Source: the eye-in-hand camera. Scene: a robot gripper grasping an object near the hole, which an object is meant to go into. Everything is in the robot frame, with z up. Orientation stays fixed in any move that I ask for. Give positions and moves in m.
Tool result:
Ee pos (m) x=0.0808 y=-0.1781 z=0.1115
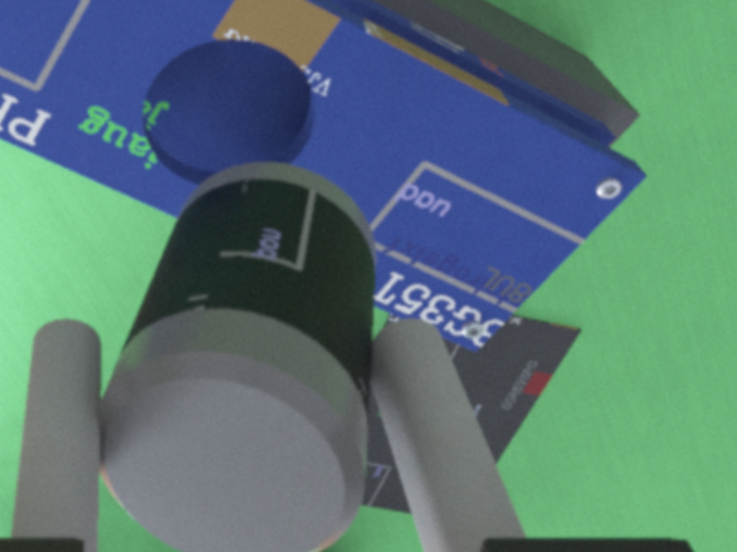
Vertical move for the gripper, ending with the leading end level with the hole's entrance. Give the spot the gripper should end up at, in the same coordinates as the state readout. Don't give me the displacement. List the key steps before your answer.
Now at x=0.0808 y=-0.1781 z=0.1115
Move by x=0.0000 y=0.0000 z=-0.0372
x: 0.0808 + 0.0000 = 0.0808
y: -0.1781 + 0.0000 = -0.1781
z: 0.1115 - 0.0372 = 0.0743
So: x=0.0808 y=-0.1781 z=0.0743
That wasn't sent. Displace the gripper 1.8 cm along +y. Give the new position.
x=0.0808 y=-0.1601 z=0.1115
